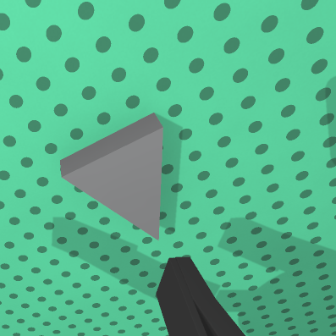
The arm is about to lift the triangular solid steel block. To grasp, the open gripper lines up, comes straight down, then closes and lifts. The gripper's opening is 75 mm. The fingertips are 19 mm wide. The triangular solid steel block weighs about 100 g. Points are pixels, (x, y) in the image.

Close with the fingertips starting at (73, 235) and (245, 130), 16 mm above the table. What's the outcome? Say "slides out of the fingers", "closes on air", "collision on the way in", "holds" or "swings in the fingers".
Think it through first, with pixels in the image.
Way in: clear.
Between the pads: nothing. They close 4 mm short of it.
Answer: closes on air
